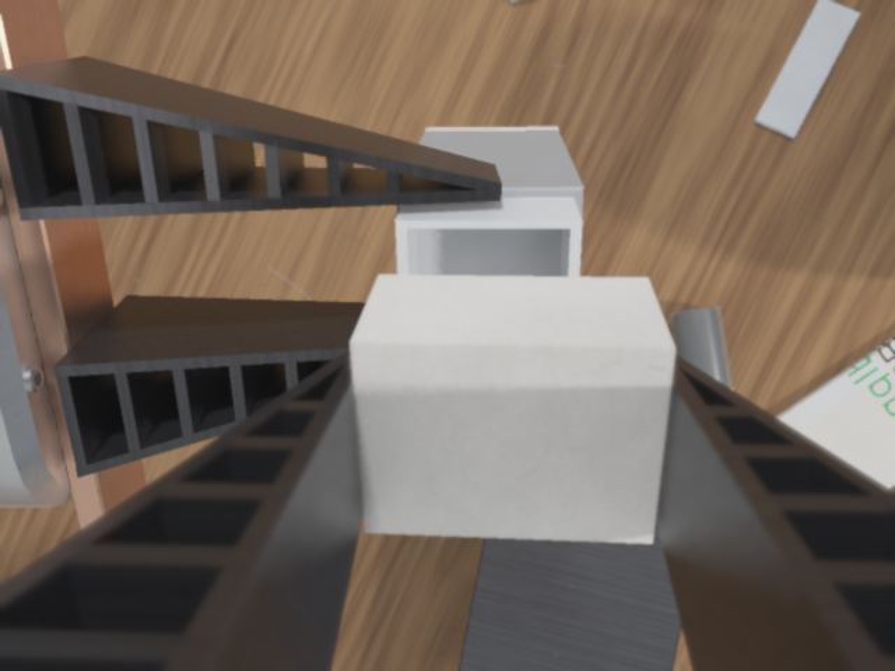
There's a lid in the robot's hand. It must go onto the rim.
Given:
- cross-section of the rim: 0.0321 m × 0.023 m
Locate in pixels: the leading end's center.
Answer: (510, 364)
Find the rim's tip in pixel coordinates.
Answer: (487, 283)
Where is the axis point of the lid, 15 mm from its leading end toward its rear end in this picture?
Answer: (509, 419)
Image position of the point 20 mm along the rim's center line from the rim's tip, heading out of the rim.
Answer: (486, 326)
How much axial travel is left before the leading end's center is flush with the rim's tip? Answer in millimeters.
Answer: 28.6 mm
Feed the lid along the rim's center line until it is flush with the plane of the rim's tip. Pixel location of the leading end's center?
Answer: (507, 296)
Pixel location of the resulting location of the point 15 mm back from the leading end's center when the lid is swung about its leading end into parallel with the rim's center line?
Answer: (511, 413)
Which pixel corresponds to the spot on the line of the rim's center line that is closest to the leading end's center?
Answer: (485, 349)
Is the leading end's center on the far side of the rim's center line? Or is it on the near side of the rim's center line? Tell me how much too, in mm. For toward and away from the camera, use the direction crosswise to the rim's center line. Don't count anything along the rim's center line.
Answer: Far side, 2.4 mm
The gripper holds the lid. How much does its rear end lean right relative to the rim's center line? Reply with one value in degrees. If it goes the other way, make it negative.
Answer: -1
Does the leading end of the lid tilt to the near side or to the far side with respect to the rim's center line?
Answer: Near side
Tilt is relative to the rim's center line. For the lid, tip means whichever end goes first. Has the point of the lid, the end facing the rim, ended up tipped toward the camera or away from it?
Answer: Toward the camera
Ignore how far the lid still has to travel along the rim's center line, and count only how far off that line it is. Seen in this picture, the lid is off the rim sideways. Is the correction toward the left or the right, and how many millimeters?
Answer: Toward the left, 3.5 mm
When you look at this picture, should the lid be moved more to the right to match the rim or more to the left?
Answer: left
